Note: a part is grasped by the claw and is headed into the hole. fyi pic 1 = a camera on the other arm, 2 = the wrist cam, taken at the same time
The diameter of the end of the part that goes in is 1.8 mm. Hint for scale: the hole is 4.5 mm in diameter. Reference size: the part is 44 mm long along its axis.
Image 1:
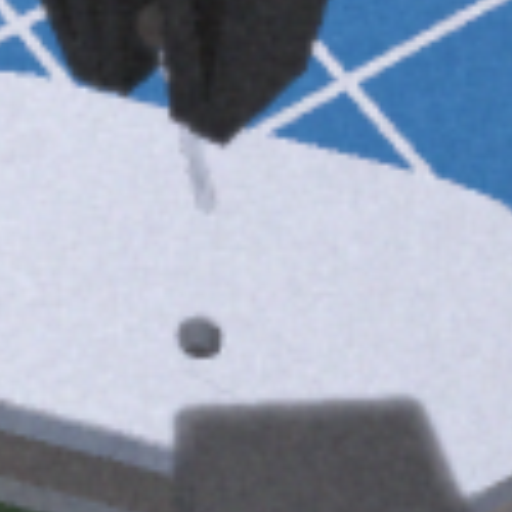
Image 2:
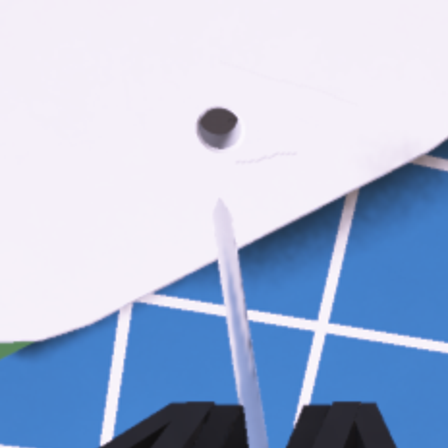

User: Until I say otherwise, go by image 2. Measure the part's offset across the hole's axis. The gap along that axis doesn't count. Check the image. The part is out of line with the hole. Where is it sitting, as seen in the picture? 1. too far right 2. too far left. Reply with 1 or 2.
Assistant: 2
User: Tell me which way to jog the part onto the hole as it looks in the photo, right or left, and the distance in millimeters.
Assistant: Right, 1.2 millimeters
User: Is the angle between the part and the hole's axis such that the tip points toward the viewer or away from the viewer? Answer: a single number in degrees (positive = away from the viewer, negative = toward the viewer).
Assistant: -16
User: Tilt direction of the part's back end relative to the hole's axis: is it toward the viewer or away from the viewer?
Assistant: Away
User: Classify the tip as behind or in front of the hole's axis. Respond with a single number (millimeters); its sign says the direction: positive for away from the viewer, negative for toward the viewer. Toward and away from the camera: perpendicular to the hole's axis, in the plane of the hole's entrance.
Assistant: -0.1
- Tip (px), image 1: (209, 214)
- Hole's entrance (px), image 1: (201, 338)
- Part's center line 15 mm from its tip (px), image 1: (194, 155)
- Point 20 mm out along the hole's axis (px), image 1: (218, 226)
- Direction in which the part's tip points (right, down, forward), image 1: [0.13, 0.25, 0.96]
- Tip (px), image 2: (219, 198)
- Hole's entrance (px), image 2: (220, 129)
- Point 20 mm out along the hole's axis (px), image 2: (232, 196)
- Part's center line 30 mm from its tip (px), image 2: (253, 426)
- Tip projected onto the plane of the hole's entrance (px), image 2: (208, 129)
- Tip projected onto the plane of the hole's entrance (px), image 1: (192, 330)
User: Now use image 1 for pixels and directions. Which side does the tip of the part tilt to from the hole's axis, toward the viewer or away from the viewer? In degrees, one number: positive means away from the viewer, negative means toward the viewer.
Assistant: 14
